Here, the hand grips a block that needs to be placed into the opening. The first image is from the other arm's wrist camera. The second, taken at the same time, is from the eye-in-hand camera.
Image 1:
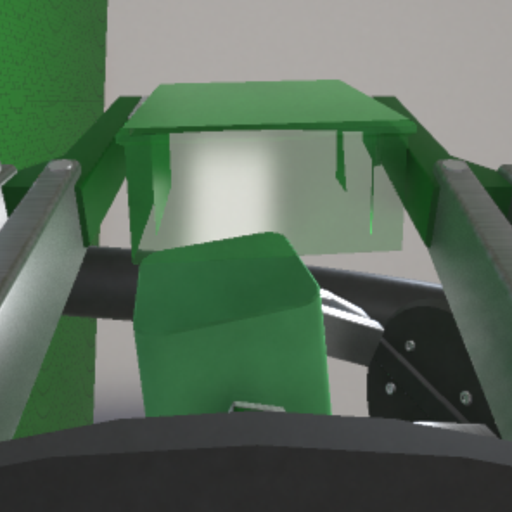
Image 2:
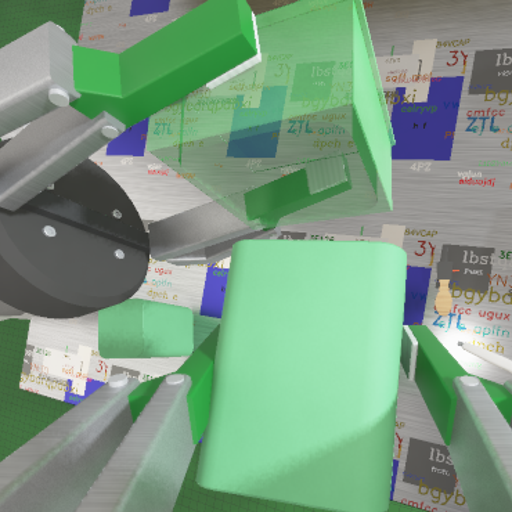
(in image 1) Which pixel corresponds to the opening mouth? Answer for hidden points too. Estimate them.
(259, 203)

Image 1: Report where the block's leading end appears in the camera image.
(221, 272)

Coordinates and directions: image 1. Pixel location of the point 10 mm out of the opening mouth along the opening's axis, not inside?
(259, 233)

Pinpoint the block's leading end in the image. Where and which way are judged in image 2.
(327, 271)

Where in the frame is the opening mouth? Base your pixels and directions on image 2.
(287, 185)

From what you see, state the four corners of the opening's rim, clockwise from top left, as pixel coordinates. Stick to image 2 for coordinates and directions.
(165, 155), (343, 115), (381, 208), (256, 226)

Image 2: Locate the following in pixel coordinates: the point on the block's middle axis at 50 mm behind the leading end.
(313, 406)

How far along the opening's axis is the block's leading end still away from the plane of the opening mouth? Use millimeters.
30 mm

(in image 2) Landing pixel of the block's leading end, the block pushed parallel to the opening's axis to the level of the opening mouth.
(328, 196)

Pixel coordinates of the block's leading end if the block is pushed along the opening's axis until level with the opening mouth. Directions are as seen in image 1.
(219, 191)

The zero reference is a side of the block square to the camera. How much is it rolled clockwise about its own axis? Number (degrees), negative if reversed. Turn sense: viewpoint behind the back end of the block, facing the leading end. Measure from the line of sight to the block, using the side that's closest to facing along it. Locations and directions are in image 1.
+3.8

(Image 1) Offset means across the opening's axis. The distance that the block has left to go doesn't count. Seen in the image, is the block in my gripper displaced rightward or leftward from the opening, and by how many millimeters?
Leftward, 13 mm

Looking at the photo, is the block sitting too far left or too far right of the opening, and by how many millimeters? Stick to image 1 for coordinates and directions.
Too far left, 13 mm

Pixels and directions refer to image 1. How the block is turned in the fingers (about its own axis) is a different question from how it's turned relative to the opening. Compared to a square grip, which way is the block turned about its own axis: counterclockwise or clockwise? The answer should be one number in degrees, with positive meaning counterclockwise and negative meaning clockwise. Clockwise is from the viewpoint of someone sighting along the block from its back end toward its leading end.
+11.7

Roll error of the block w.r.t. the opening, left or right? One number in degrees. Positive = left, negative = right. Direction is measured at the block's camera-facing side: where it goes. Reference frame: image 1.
-7.2

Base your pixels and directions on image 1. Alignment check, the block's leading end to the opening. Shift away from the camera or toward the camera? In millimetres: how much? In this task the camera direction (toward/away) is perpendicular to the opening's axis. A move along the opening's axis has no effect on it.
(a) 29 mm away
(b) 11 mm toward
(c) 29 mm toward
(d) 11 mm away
b

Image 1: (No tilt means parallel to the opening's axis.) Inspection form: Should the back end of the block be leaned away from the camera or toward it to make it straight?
The back end should be leaned 4.4° away from the camera.

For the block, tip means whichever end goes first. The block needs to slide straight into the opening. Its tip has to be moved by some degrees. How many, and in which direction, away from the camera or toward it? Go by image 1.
4.4 degrees, toward the camera.

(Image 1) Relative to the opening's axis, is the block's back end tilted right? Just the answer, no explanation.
yes

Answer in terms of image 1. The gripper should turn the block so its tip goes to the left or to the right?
So the tip goes to the right.

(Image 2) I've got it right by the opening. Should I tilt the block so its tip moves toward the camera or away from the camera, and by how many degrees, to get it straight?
Tip toward the camera, 2.7°
